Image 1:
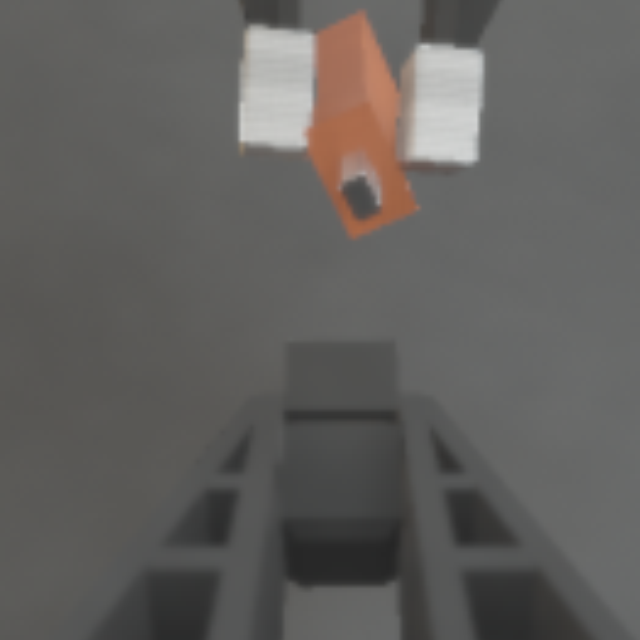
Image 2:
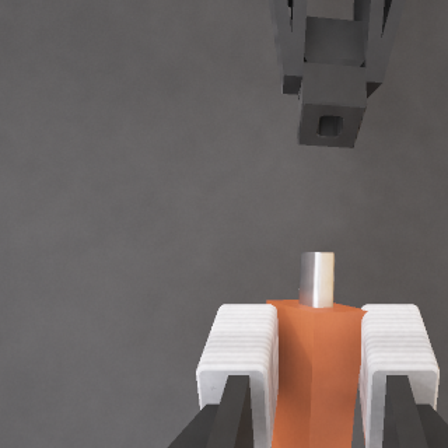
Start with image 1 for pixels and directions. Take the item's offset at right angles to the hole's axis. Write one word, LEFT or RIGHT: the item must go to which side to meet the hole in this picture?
LEFT

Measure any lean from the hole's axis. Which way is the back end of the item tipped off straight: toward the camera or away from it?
The back end is tipped away from the camera.

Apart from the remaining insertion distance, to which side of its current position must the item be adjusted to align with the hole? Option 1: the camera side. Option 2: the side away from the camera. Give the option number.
2
